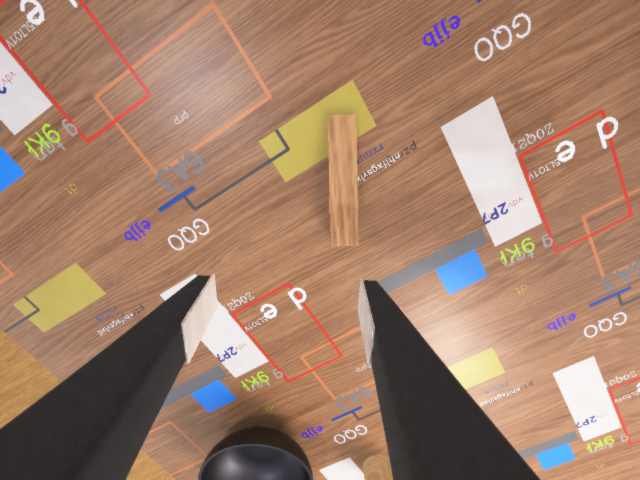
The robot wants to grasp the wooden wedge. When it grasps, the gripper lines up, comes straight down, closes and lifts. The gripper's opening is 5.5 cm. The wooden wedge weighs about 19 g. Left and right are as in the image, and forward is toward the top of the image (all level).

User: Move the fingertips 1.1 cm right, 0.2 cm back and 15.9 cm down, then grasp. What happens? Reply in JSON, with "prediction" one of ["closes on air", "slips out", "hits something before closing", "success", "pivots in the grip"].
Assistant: {"prediction": "hits something before closing"}

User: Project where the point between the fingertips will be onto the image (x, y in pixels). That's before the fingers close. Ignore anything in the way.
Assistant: (318, 194)

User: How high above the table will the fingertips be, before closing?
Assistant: 0.9 cm
